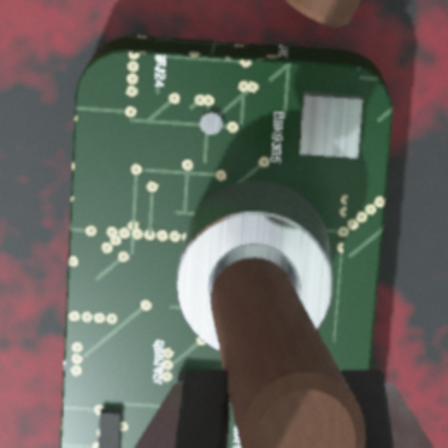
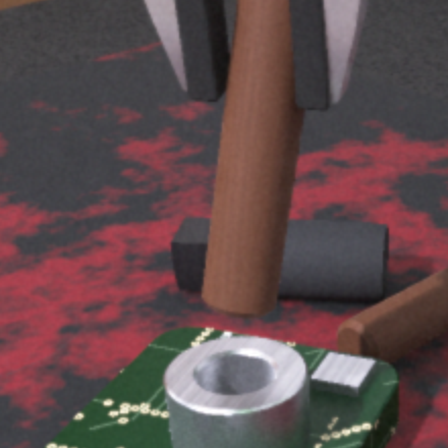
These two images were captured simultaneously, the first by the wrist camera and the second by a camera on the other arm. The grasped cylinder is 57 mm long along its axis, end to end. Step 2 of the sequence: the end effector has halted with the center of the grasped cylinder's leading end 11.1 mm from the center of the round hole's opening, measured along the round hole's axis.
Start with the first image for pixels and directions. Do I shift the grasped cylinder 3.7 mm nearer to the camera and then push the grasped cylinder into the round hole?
Not yet. That move goes the wrong way. Tilt the grasped cylinder's rear end 6.5 degrees to the left and 13.4 degrees further from the camera, pivoting on its tip. Shift the grasped cylinder 3.7 mm further from the camera. Then guide it straight in.
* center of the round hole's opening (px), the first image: [254, 287]
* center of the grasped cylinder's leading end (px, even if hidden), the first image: [251, 298]
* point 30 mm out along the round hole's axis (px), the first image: [248, 389]
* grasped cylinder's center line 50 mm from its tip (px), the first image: [295, 416]
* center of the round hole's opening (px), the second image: [235, 371]
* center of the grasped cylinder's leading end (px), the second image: [238, 307]
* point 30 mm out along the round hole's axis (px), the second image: [222, 217]
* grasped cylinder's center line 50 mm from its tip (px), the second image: [277, 11]
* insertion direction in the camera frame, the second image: [0.02, 0.82, 0.57]
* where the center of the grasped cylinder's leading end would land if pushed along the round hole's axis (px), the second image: [242, 361]
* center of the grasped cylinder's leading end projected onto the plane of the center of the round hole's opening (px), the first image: [253, 266]
